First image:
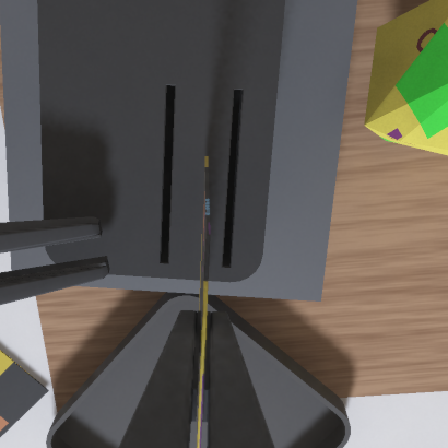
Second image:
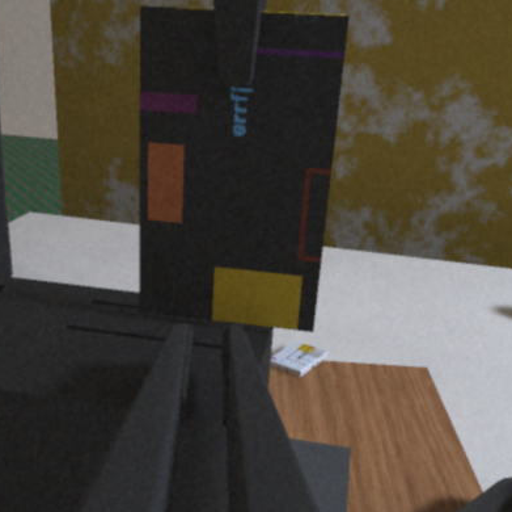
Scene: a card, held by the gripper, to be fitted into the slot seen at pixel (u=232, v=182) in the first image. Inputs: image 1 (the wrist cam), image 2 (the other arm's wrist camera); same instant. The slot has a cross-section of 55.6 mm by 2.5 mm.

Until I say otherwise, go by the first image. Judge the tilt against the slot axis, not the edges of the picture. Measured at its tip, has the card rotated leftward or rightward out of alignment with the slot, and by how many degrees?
Leftward, 2°
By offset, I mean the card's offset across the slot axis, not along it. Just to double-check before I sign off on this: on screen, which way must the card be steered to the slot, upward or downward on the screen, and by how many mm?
Upward, 18.6 mm
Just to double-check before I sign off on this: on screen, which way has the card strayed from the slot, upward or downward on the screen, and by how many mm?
Downward, 18.6 mm
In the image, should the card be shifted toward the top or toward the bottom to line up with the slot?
Toward the top
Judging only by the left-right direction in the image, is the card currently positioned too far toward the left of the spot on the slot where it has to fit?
Yes
